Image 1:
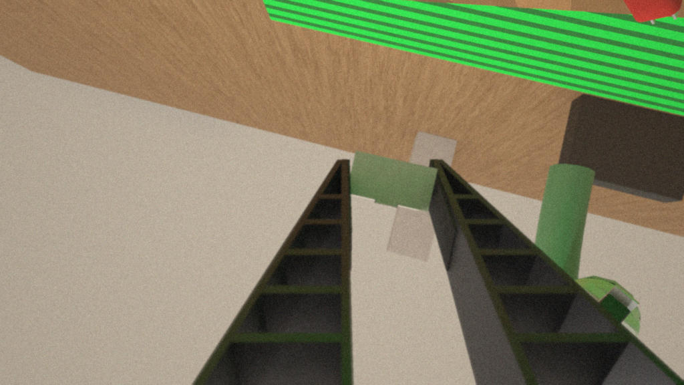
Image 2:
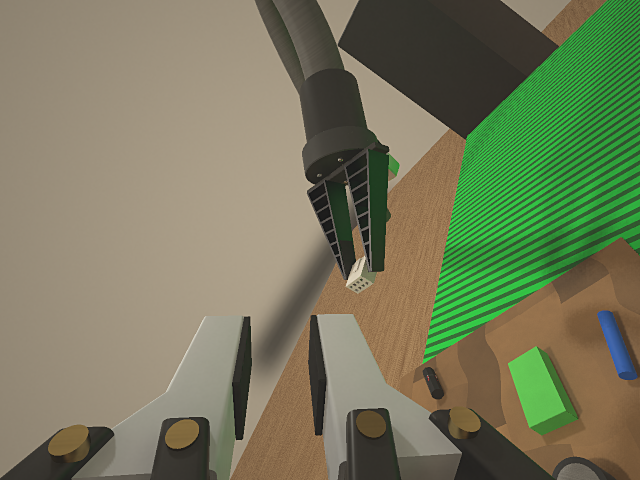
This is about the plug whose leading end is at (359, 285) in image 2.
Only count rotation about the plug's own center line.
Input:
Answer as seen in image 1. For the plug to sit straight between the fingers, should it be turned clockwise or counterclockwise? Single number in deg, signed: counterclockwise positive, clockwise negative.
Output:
+13.1
